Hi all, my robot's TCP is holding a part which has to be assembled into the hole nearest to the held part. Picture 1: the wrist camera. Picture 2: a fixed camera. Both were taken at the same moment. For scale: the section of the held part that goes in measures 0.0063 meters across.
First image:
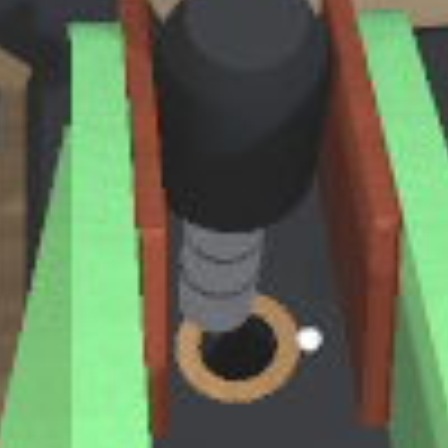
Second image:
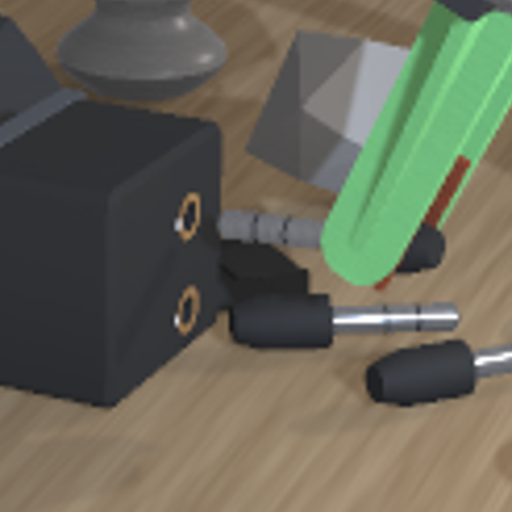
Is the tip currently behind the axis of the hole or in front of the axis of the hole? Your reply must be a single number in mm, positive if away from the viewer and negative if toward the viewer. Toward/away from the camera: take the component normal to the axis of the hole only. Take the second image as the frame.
2
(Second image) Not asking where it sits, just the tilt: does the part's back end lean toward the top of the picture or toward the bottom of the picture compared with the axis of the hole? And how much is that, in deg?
Up, 3°
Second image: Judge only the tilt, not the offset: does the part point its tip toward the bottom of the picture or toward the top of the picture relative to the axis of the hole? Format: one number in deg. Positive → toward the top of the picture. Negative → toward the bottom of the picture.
-3
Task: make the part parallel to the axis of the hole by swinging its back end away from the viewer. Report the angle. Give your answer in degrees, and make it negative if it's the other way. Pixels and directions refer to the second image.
6
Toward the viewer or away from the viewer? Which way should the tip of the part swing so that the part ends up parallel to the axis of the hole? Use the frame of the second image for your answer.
Toward
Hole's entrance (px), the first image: (237, 345)
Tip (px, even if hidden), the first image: (215, 302)
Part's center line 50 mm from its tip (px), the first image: (245, 29)
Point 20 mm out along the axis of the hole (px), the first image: (227, 241)
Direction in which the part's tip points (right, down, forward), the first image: [0.06, 0.59, 0.80]
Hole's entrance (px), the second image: (189, 216)
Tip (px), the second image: (222, 223)
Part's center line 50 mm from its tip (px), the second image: (428, 248)
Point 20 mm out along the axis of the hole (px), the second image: (272, 231)
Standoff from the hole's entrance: 7 mm
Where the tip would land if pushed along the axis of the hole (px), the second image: (192, 217)
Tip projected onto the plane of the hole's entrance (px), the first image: (219, 338)
